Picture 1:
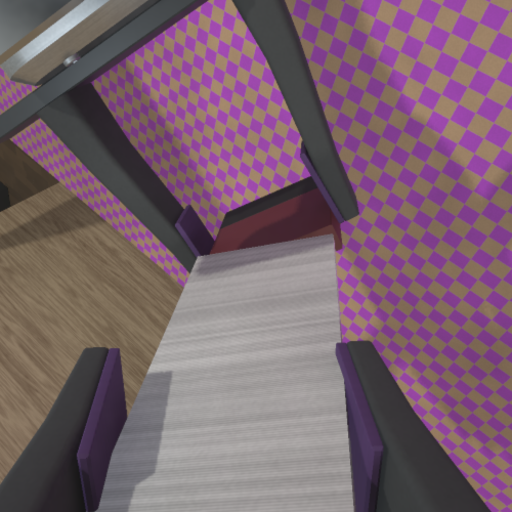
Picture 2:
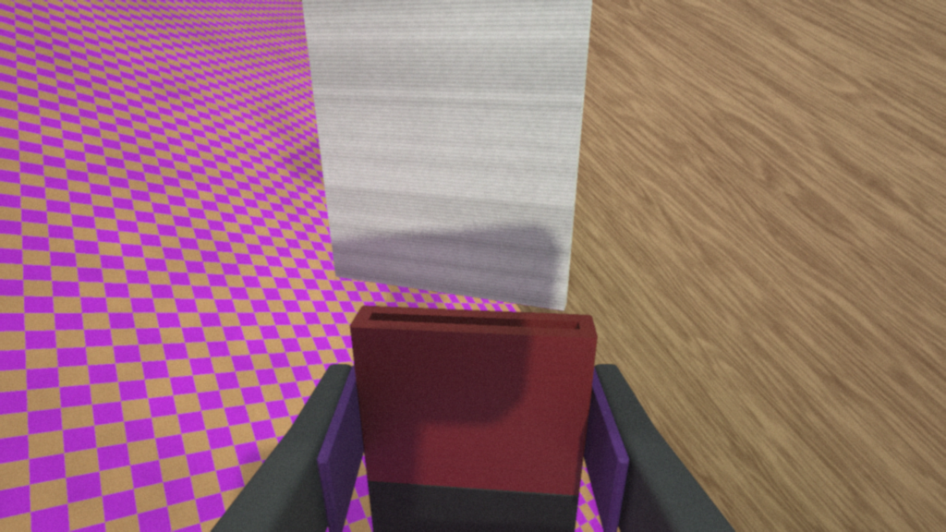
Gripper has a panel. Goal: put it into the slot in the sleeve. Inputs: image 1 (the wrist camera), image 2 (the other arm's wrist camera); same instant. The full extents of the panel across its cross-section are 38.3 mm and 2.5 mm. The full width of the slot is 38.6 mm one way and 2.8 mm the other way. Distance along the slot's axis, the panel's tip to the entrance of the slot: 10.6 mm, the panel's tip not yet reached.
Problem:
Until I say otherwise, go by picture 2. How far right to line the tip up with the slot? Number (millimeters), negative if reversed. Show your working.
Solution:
Tip at [444, 289], slot at [473, 320]
Gap along the axis ≈ 10.6 mm
Pushed straight in, it lands at [446, 346]
Its miss has a component of 27.2 px left
Scale that way ≈ 5.69 px/mm
Offset = 27.2 / 5.69 = 4.8 mm
Answer: 4.8
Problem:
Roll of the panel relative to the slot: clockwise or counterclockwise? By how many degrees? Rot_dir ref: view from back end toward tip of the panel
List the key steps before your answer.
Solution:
Across its tip, its midline runs from [339, 274] to [565, 307]
Matched to the slot, that would run from [327, 285] to [566, 294]
So it's rolled about 13° clockwise
Answer: Clockwise, 13 deg
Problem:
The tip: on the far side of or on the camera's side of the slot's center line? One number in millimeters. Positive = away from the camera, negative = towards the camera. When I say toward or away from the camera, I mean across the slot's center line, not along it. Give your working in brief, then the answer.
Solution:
Picture 2: tip at [444, 289], slot at [473, 320]
Picture 1: tip at [264, 249], slot at [269, 263]
Let g be the gap along the axis, d the offset away from picture 2's camera, and s the offset to the right in picture 2
s ≈ -4.8 mm
In picture 2 it looks 4.9 mm out along the axis: 0.87 g + 0.5 d + 0.01 s = 4.9
In picture 1 it looks -1.9 mm across the axis (right is positive): 0.65 d - 0.76 s = -1.9
Solving: g = 10.6 mm, d = -8.5 mm
Answer: -8.5
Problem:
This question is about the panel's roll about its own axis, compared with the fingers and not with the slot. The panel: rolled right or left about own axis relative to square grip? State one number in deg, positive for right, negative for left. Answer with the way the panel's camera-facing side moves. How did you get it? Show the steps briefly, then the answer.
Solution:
Across its tip, its midline runs from [339, 274] to [565, 307]
Square in the fingers, that would run from [355, 265] to [557, 321]
So it's rolled about 13° right
Answer: 13
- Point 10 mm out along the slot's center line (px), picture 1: [266, 279]
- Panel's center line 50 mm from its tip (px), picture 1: [243, 359]
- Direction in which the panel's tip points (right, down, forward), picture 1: [0.14, -0.39, 0.91]
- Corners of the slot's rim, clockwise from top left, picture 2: [372, 312], [578, 321], [580, 329], [368, 320]
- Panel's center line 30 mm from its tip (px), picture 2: [439, 90]
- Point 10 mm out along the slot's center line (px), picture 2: [473, 271]
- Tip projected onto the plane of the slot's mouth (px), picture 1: [267, 233]
